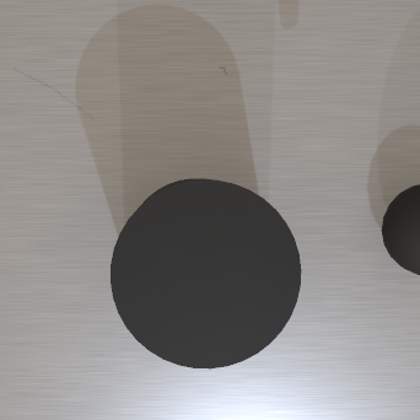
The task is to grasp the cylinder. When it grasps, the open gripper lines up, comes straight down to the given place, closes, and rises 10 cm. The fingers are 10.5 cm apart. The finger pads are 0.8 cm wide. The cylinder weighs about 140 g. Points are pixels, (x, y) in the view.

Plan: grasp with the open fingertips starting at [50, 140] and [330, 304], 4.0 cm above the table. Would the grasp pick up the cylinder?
Yes
